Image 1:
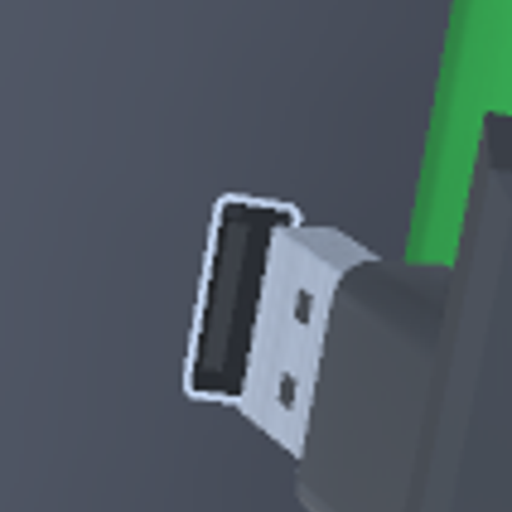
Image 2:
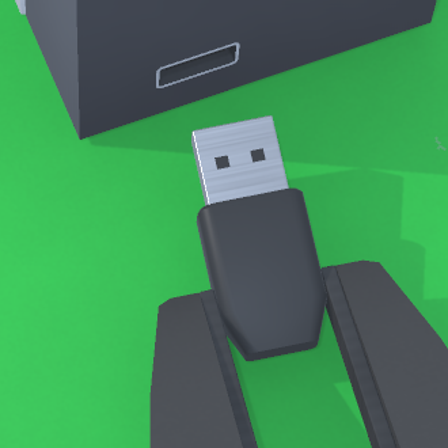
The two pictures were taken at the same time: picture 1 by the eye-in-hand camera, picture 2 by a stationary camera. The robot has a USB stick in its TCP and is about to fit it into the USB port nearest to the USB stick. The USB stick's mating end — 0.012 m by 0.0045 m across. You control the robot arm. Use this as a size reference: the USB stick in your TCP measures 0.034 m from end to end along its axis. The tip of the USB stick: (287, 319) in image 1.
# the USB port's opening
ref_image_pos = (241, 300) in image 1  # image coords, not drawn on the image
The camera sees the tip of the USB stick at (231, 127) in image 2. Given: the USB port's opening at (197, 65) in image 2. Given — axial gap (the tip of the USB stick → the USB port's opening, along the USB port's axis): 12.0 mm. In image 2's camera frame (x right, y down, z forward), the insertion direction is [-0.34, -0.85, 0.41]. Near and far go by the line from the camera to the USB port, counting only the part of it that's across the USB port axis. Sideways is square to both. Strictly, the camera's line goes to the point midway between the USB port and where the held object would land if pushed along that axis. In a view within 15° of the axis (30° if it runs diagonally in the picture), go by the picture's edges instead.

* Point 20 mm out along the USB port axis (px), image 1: (333, 348)
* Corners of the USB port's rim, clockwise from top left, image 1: (223, 200), (295, 212), (260, 400), (188, 389)
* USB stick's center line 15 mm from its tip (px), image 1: (400, 404)
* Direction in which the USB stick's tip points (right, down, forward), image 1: [-0.43, -0.34, 0.83]
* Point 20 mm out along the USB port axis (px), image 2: (248, 174)
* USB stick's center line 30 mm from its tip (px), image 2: (275, 321)
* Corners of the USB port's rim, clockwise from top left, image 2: (159, 69), (236, 44), (234, 61), (158, 87)
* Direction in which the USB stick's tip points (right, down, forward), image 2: [-0.19, -0.96, 0.23]
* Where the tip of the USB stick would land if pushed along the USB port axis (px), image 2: (200, 62)
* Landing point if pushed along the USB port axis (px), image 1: (234, 292)

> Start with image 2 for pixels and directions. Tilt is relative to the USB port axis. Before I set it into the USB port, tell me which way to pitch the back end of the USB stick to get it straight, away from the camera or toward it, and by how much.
Toward the camera by 9.1°

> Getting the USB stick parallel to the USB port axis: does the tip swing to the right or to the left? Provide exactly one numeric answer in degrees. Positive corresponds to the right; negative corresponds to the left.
-12.0

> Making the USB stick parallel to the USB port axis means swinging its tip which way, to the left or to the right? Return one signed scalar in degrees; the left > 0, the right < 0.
12.0

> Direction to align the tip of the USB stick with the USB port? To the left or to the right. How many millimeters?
Left, 1 mm

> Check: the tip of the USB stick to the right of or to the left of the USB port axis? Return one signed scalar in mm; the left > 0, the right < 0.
-1
